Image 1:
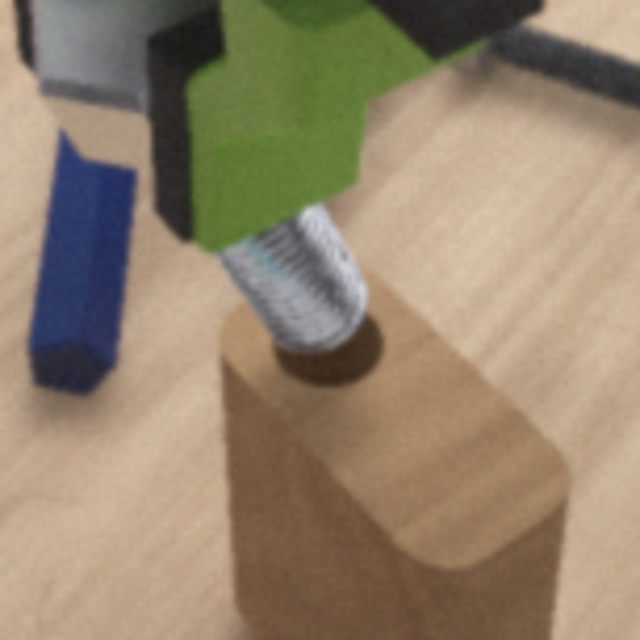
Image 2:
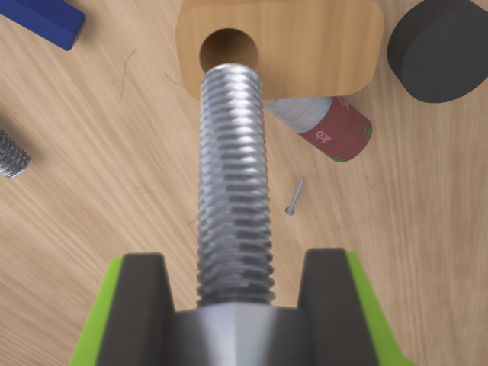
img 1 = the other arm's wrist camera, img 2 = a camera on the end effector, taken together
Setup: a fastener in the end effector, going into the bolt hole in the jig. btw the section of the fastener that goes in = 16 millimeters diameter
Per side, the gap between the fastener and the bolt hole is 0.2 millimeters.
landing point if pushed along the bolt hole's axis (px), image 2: (230,66)
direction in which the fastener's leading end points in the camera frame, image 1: [0.32, 0.56, 0.77]

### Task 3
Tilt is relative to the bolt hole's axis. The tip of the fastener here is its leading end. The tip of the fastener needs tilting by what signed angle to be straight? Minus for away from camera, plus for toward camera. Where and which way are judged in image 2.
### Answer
-20°

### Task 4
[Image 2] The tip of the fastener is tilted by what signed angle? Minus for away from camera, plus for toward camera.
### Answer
+20°

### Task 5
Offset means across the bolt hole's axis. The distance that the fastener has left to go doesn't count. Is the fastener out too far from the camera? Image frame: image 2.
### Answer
Yes

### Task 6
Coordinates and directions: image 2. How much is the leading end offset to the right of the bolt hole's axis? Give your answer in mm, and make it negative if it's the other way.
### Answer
0
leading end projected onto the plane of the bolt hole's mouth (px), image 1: (316,352)
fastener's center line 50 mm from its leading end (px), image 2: (235,275)
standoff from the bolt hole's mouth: 10 mm
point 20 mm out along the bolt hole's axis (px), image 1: (327,250)
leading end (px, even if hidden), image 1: (315,305)
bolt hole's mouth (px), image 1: (328,343)
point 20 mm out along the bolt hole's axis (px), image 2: (229,93)
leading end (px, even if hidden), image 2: (231,84)
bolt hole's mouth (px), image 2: (229,58)

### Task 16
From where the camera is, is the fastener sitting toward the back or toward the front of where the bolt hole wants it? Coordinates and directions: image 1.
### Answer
front

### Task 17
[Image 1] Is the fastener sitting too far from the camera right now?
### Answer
No
